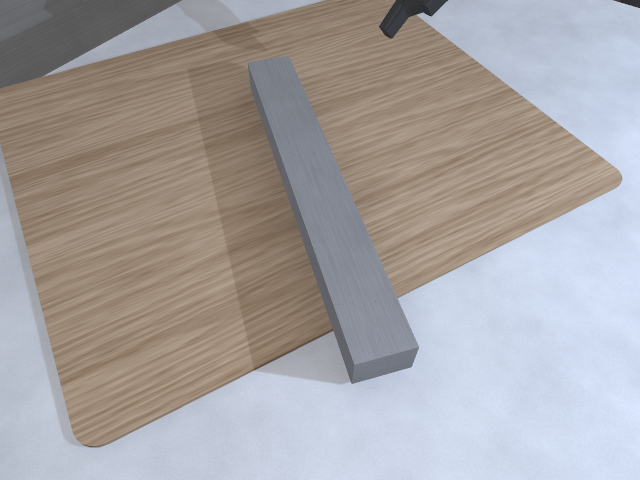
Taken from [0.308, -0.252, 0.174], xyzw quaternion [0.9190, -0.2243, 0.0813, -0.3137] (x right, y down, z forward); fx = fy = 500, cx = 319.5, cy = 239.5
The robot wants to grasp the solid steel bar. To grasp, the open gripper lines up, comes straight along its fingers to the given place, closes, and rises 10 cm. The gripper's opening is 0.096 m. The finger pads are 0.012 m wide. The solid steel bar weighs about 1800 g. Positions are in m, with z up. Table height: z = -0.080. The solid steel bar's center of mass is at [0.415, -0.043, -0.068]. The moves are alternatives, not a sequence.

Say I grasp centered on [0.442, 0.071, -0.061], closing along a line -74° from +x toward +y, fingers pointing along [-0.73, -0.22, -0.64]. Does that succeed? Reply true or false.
false

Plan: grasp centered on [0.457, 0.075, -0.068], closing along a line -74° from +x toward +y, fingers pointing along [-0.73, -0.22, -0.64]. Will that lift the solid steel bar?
No.
